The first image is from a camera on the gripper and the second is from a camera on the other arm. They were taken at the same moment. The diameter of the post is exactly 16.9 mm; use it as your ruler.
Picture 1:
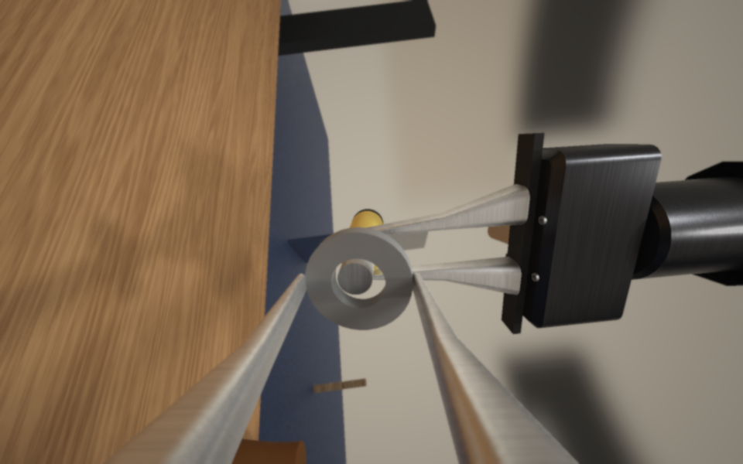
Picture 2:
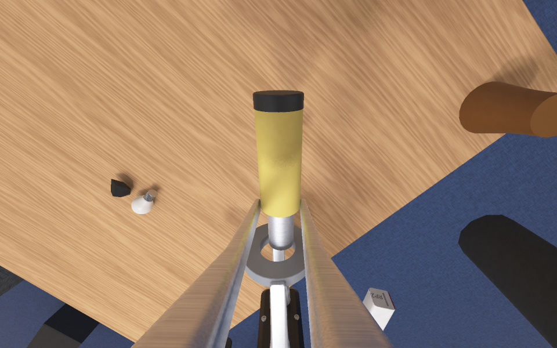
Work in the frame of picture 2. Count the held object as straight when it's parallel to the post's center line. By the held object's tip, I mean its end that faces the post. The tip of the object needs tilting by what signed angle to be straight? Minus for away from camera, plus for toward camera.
-3°

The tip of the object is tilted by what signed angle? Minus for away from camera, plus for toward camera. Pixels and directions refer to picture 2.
+3°

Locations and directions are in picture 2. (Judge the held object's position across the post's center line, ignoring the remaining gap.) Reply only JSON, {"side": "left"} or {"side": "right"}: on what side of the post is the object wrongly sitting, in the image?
{"side": "left"}

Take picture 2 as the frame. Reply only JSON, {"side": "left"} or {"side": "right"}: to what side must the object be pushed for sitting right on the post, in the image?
{"side": "right"}

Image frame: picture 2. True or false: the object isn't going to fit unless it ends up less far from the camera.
False
